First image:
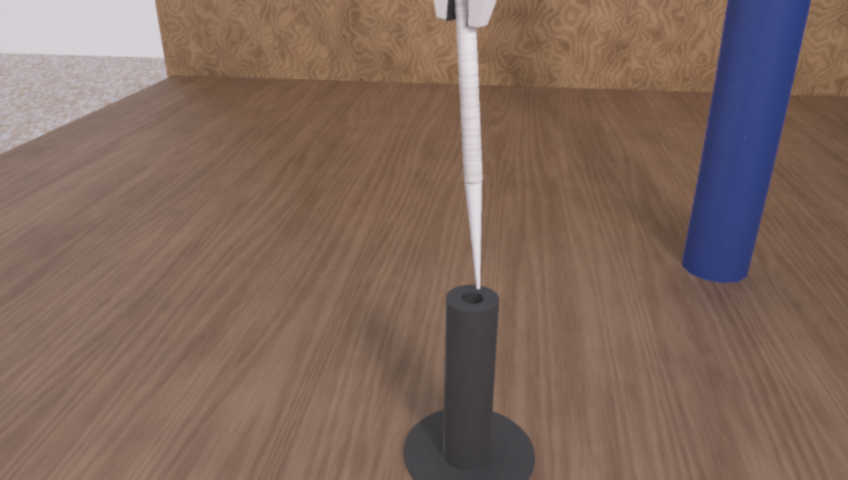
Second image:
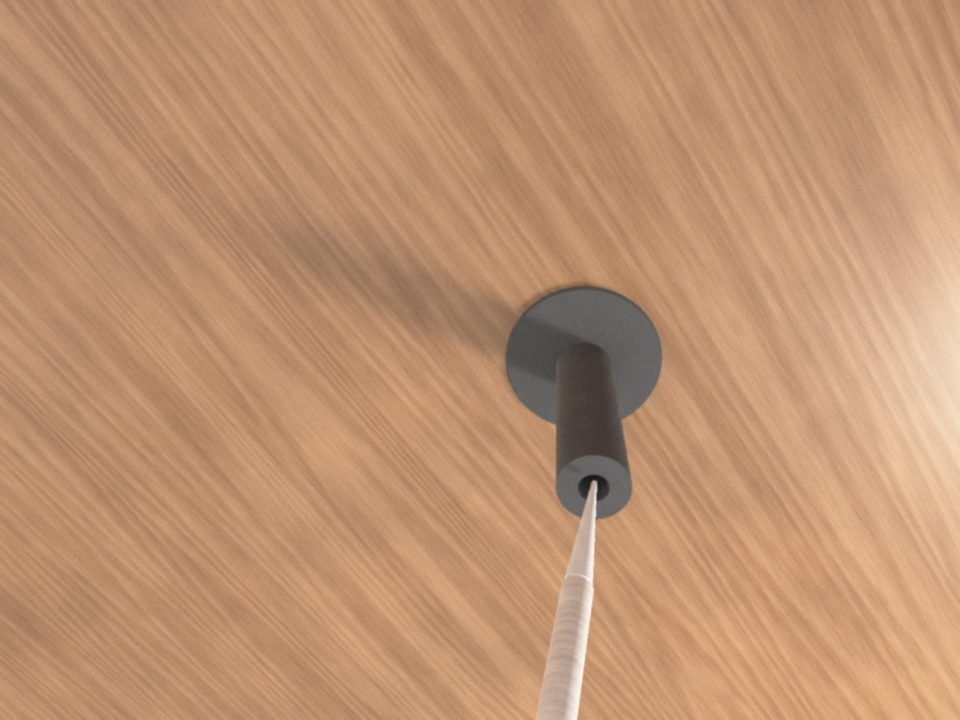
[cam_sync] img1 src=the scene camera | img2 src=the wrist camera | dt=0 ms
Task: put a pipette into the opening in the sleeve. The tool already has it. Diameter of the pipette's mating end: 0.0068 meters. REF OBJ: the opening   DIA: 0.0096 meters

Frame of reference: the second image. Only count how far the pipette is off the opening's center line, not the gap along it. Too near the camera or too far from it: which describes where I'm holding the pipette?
Too near the camera.
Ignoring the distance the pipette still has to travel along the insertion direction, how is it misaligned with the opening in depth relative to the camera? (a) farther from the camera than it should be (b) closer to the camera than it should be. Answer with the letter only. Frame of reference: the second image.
b
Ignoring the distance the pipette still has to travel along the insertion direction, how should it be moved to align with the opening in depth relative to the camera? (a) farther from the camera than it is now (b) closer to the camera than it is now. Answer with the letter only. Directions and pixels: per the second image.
a
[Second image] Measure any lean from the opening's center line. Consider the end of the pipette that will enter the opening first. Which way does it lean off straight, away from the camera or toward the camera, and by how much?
Away from the camera, 3°
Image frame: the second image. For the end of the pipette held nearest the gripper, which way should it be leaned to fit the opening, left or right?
right
